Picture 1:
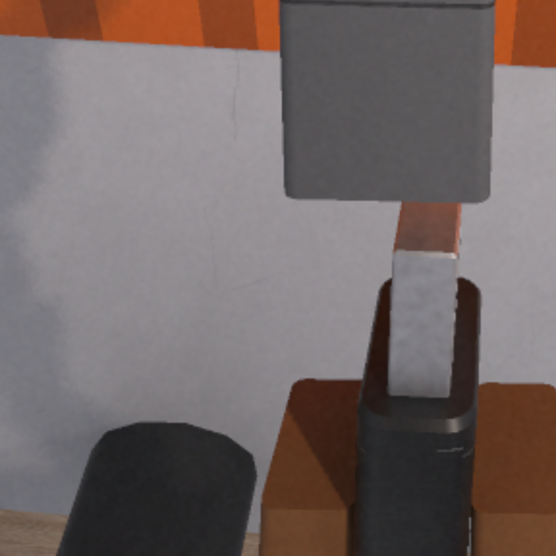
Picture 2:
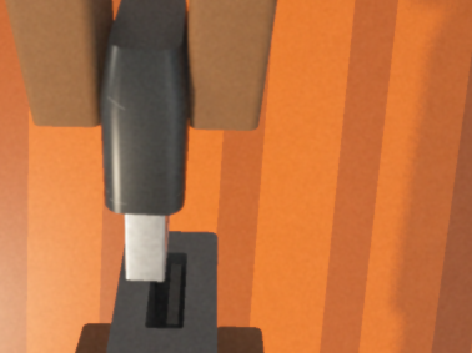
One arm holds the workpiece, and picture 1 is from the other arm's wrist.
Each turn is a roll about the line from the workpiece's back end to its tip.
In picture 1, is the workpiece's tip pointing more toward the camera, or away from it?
toward
